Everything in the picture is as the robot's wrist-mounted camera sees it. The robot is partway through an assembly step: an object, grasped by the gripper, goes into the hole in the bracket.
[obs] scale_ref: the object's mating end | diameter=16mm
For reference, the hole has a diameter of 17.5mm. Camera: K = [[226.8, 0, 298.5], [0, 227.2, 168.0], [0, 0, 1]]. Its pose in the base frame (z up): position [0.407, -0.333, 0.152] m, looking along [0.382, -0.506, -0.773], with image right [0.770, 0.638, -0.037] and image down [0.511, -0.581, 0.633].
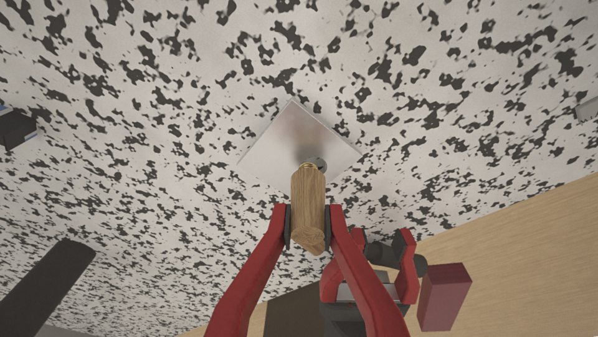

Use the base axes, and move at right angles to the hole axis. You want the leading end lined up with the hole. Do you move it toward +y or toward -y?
+y

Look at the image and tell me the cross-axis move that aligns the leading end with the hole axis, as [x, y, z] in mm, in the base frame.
[2.8, 4.1, 0.0]

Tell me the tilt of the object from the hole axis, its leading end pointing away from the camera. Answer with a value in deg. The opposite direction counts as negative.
0

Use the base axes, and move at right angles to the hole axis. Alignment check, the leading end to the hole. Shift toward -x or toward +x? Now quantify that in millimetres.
2.8 mm +x

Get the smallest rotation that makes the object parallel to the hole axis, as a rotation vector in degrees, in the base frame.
[0, 0, 0]

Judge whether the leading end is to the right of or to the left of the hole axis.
Left
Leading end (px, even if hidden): (308, 169)
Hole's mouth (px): (314, 167)
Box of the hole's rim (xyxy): [303, 158, 325, 175]
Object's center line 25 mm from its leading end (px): (307, 192)
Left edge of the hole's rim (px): (303, 167)
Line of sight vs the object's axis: 40°
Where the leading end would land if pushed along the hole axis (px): (308, 168)
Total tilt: 0°
